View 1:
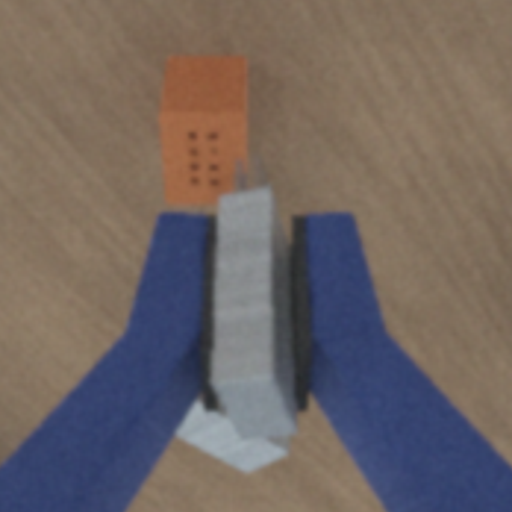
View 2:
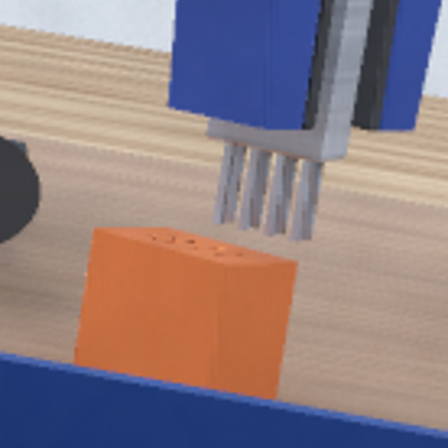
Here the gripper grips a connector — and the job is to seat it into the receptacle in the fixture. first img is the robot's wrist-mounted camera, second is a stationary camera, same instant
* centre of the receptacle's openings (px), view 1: (204, 160)
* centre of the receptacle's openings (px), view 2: (195, 245)
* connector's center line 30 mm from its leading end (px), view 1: (255, 370)

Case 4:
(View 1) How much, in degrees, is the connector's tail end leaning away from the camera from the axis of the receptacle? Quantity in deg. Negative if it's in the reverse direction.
1

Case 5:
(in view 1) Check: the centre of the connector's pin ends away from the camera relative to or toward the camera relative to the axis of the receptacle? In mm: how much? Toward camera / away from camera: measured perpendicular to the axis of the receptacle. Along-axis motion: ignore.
away, 1.7 mm

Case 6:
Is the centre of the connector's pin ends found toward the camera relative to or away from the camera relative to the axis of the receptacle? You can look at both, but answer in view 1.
away

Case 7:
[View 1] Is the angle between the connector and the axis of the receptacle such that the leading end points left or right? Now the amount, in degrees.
0°

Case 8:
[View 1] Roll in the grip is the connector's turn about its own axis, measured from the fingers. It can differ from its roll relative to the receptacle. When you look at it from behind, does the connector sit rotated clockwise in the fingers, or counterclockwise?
counterclockwise
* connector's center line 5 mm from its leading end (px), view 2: (270, 176)
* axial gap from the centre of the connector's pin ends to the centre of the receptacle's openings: 1.6 mm
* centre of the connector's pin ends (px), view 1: (256, 180)

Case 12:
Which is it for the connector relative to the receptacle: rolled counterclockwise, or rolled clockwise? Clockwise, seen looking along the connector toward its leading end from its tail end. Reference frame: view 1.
counterclockwise

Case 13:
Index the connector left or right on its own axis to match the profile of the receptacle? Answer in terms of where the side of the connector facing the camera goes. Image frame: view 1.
right

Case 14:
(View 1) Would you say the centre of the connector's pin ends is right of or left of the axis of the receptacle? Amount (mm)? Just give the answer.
right, 6.7 mm

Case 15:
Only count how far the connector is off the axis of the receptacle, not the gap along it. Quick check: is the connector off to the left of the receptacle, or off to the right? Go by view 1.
It's off to the right.
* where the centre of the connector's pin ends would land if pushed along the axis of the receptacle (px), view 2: (258, 248)
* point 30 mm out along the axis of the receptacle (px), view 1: (191, 344)
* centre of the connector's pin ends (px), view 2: (261, 231)
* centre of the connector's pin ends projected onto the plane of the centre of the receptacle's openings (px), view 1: (256, 172)
